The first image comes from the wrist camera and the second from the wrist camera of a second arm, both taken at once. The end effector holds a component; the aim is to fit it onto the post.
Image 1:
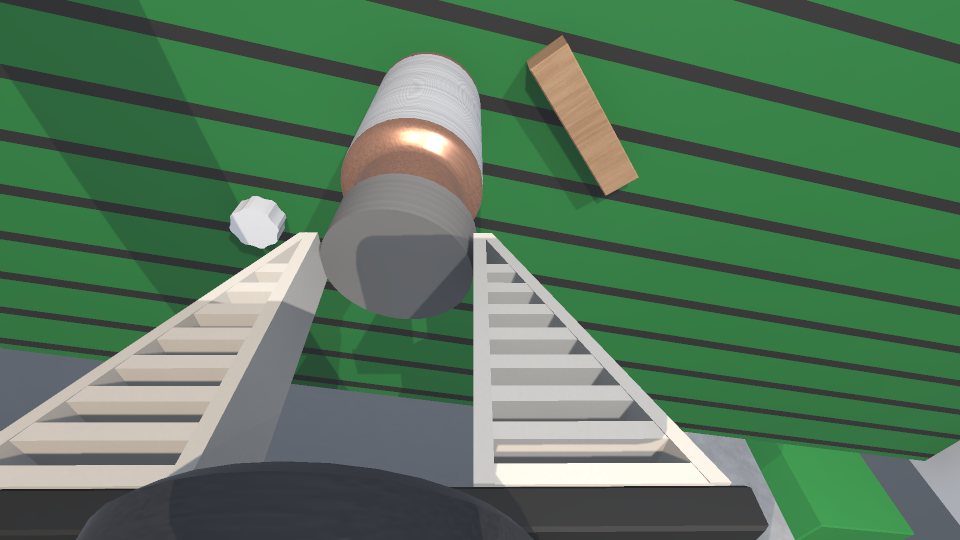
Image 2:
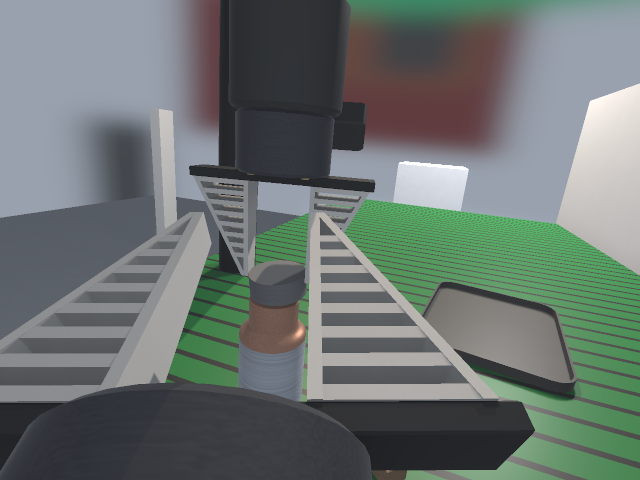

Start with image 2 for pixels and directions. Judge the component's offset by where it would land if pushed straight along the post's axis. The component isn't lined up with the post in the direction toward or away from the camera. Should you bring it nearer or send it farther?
Nearer

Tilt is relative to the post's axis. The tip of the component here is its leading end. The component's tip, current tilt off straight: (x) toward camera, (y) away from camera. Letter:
y

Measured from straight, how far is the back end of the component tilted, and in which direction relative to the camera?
4°, toward the camera

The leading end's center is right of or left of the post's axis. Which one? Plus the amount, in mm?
Right, 2.7 mm

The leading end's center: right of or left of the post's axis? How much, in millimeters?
Right, 2.7 mm

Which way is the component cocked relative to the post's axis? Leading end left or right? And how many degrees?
Right, 5°

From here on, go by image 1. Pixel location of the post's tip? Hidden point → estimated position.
(403, 234)

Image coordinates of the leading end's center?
(407, 232)

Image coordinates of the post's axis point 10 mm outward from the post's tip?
(398, 254)

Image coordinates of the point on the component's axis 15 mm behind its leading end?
(397, 268)

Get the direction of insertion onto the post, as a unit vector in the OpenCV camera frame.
[-0.01, -0.64, 0.77]

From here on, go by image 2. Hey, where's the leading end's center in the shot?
(278, 291)

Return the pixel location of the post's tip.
(274, 297)

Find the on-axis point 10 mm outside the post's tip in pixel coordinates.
(275, 284)

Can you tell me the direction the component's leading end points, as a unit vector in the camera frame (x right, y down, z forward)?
[0.01, 0.94, 0.35]

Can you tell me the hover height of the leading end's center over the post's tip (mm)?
3.7 mm

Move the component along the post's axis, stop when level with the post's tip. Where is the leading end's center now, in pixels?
(278, 296)

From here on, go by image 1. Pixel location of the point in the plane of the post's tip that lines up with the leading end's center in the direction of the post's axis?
(408, 225)

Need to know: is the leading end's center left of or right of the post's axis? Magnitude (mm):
Right, 1.1 mm

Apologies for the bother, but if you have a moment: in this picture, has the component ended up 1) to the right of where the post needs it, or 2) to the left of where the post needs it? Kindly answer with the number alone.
1
